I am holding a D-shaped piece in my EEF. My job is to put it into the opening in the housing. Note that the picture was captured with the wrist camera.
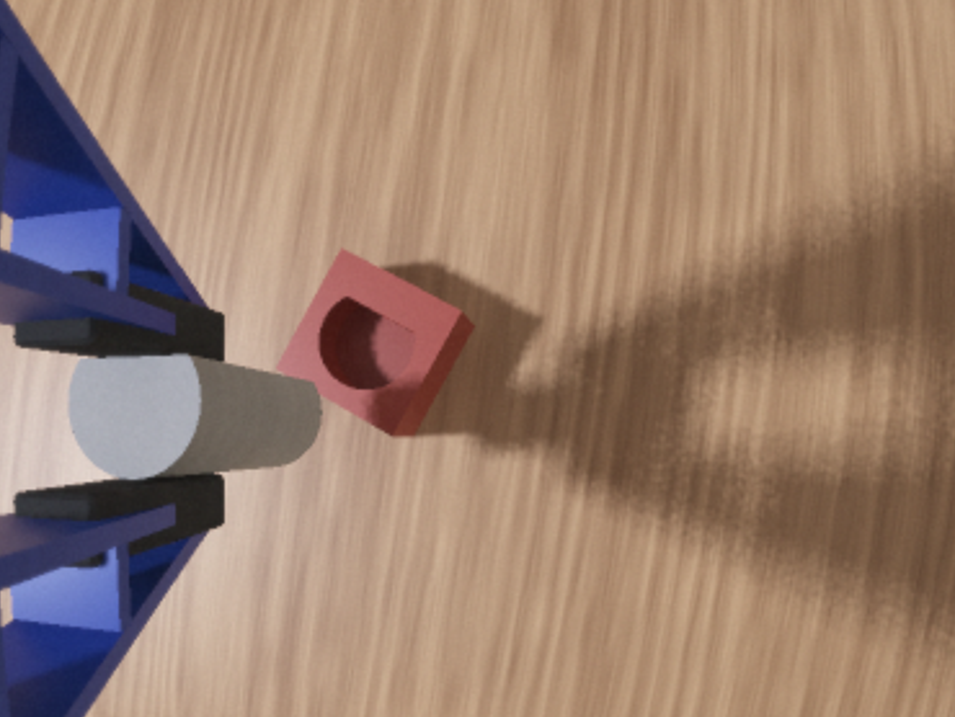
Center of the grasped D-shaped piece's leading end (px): x=270, y=413
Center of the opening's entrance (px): x=366, y=340
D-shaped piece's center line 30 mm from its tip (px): x=171, y=404
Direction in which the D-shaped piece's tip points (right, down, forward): [0.23, 0.02, 0.97]
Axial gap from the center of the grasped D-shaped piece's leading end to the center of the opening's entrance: 23.1 mm
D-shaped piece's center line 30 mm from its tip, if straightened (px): x=171, y=404
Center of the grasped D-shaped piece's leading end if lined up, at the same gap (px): x=324, y=321
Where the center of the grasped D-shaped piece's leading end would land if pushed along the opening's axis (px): x=319, y=417
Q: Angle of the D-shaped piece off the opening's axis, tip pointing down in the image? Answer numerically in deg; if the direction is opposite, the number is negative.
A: 0
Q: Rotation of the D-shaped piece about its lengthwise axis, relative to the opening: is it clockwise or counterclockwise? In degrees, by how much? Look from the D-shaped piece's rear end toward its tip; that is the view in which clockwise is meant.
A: Counterclockwise, 29°
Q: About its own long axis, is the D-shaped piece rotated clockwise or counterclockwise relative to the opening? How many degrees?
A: Counterclockwise, 29°
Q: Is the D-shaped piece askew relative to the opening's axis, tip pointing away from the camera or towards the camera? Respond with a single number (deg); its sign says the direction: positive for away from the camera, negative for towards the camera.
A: 0
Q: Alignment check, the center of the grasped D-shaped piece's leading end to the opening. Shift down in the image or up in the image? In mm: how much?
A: Up, 14.4 mm
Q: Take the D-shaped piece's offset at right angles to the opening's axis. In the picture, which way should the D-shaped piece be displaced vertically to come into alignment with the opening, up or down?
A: Up
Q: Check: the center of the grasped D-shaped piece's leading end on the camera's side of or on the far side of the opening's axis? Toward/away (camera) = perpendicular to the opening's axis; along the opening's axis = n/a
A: Far side
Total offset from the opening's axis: 15.1 mm
